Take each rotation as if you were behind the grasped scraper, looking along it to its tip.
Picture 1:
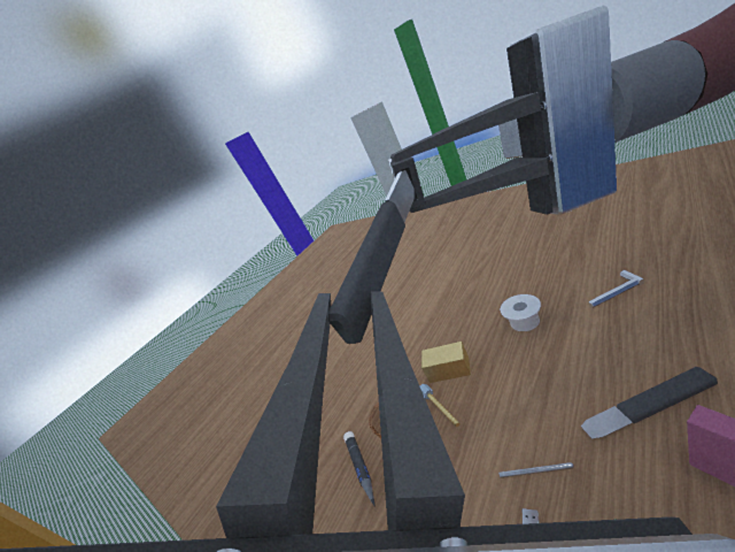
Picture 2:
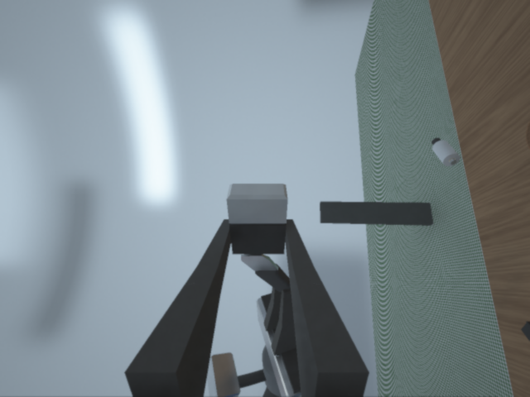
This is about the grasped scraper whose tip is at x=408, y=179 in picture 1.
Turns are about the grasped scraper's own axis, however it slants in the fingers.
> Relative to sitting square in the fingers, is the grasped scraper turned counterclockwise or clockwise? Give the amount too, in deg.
28.3° counterclockwise
